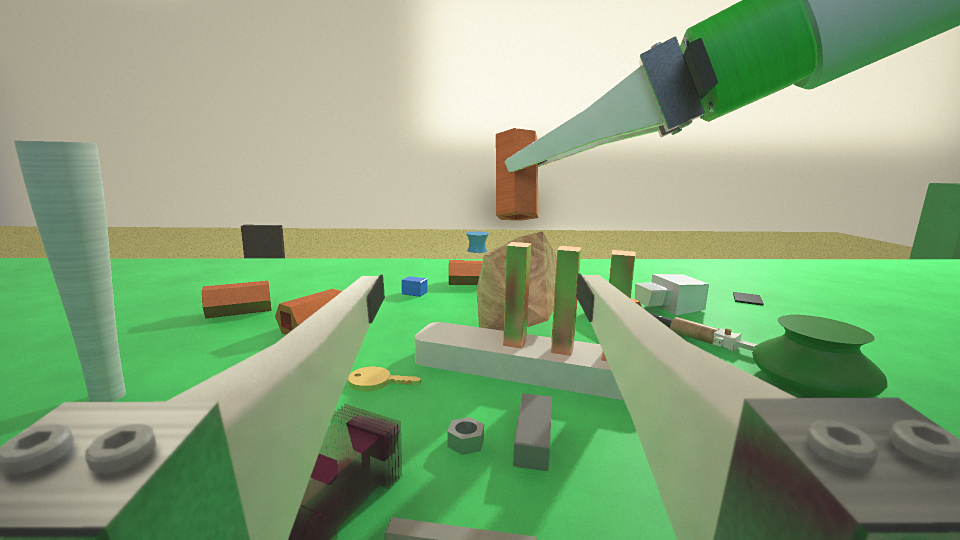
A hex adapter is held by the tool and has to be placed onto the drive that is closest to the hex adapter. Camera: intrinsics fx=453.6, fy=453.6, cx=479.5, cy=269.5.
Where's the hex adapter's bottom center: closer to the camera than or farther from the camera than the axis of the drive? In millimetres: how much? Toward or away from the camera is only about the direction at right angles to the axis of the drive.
Unclear from this view: probably between 8.0 mm closer and 6.0 mm farther. A closer look or another angle would help.
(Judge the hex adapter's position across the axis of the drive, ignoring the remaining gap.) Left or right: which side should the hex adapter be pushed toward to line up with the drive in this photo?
right
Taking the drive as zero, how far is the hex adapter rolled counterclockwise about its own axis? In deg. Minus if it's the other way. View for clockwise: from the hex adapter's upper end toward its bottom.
-24.3
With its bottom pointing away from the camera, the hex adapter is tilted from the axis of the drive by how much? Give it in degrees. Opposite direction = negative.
-18.0
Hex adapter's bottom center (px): [517, 216]
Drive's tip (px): [519, 244]
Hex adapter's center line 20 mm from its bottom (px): [517, 184]
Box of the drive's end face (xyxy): [506, 241, 531, 247]
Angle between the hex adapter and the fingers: 71.7°
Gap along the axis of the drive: 16.6 mm
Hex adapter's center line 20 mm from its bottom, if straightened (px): [519, 182]
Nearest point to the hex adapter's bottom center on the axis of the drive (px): [520, 217]
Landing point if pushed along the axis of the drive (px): [516, 244]
